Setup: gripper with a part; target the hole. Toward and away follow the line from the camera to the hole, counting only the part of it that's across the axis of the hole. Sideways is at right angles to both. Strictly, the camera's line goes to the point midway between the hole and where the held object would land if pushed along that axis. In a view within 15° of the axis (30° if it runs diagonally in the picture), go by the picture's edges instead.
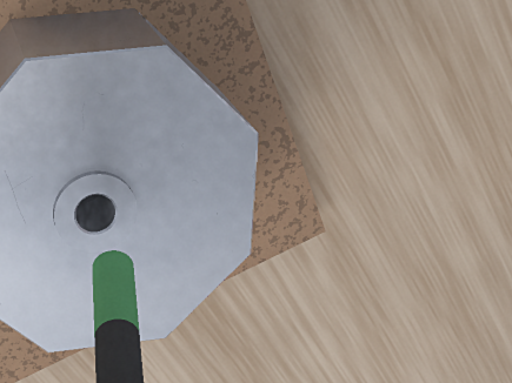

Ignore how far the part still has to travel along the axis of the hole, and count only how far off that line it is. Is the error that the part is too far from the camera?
Yes
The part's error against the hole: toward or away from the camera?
Away
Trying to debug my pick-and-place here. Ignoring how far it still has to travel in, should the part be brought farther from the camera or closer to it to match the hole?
Closer
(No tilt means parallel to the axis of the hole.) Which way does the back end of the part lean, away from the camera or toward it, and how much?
Away from the camera, 5 degrees.
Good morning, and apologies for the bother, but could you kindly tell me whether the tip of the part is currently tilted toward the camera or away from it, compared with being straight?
Toward
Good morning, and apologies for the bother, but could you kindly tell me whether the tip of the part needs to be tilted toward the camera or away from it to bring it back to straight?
Away
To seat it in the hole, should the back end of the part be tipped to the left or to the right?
right
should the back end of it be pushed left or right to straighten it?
right
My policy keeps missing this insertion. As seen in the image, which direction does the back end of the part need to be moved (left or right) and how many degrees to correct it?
Right, 11 degrees
